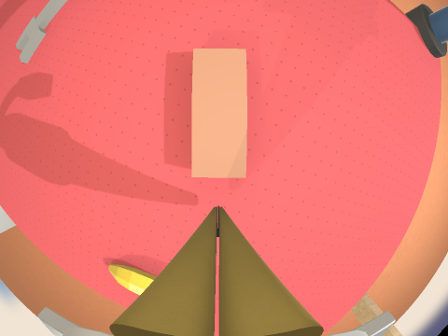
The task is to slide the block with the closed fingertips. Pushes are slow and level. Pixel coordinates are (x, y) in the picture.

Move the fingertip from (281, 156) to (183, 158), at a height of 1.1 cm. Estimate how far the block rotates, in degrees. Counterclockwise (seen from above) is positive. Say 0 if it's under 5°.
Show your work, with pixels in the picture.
In the picture, it goes mostly left.
The center of mass is at (219, 112).
The push's line passes below the center of mass.
Pushing left, below the center of mass, turns it clockwise.
Answer: -44
